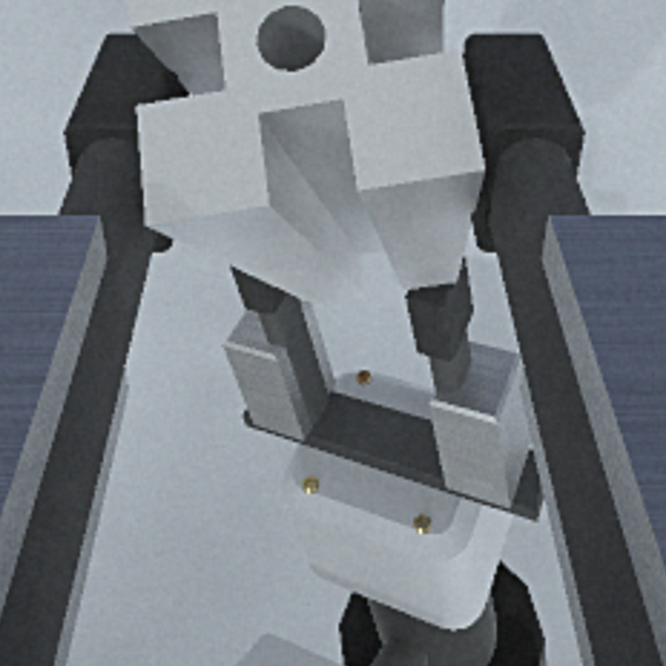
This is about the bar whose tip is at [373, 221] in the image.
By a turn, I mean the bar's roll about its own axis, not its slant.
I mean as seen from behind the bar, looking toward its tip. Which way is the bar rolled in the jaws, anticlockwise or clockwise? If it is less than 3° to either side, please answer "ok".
anticlockwise
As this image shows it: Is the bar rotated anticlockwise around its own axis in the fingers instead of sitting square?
yes
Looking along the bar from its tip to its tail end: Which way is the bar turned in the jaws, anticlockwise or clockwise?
clockwise
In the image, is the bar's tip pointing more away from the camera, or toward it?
away
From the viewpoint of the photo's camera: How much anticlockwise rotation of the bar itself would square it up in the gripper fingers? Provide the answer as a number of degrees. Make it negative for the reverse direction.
-8
